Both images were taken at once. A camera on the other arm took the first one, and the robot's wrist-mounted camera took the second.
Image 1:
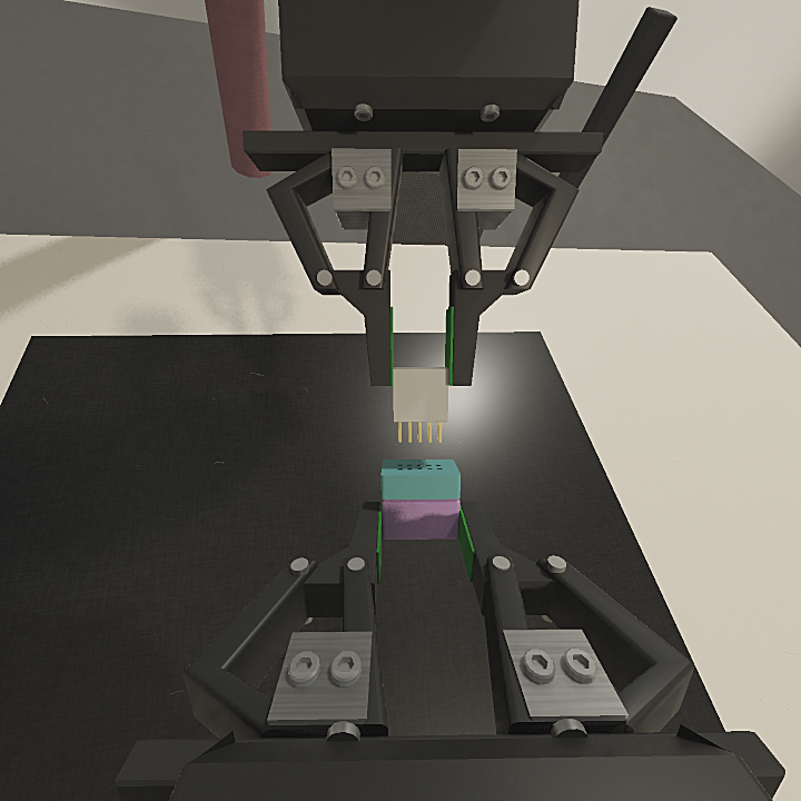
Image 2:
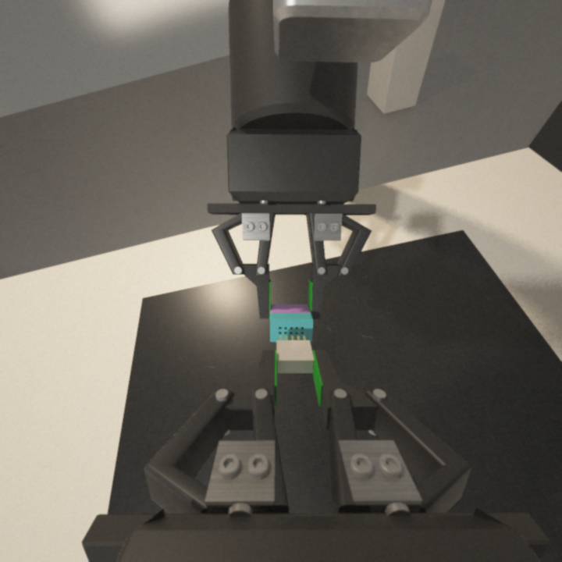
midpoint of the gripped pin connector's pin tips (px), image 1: (419, 440)
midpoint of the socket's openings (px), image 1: (419, 467)
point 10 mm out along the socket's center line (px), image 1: (419, 440)
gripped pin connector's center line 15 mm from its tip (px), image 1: (420, 398)
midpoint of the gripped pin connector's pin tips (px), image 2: (292, 339)
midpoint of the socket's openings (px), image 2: (291, 330)
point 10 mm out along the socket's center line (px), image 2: (292, 339)
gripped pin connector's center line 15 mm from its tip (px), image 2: (293, 353)
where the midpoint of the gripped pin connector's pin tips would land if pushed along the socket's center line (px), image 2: (291, 330)
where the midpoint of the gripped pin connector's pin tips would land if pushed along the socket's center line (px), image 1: (419, 467)
